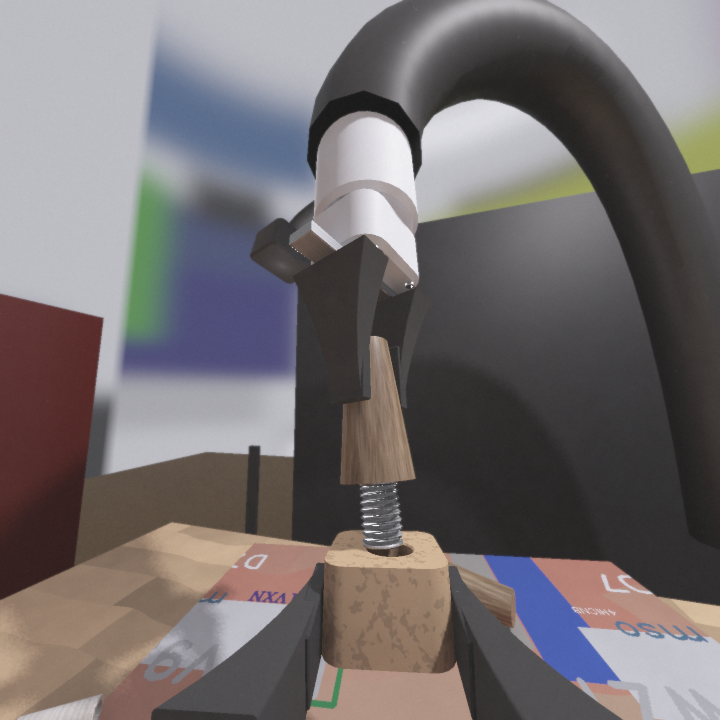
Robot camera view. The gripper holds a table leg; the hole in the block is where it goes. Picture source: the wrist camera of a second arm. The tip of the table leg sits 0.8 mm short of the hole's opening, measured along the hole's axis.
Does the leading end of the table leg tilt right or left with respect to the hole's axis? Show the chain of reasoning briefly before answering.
Leading end at [383, 544]
50 mm back along its center line: [372, 413]
If it were straight, that would be at [380, 411]
The difference has a component of 8.1 px left
At about 2.29 px/mm, that's 8.1 / 2.29 = 3.5 mm
Its rear end leans asin(3.5 / 50) = 4° that way, so its leading end points right
=> Right
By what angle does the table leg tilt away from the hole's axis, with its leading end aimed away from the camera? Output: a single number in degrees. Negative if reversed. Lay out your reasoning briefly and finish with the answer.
If it were straight, the table leg would be seen about 75° from end-on
It's seen about 77° from end-on
Its rear end leans 77 - 75 = 2° away from the camera, so its leading end points toward the camera
=> -2
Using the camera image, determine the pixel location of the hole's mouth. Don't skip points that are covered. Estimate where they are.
[390, 548]
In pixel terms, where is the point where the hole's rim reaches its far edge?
[389, 541]
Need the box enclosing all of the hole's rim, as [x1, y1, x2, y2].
[367, 541, 412, 556]
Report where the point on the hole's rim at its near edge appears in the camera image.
[390, 556]
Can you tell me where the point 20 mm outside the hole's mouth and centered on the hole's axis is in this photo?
[388, 489]
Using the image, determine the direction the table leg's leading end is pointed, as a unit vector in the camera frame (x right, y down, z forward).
[0.07, 0.93, -0.35]
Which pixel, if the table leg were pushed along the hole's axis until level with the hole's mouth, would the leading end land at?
[383, 547]
